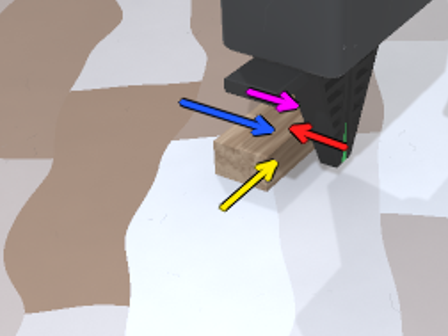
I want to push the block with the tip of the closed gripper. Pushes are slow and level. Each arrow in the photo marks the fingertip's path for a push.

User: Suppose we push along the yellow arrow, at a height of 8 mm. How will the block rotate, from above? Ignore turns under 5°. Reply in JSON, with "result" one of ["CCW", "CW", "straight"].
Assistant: {"result": "CCW"}
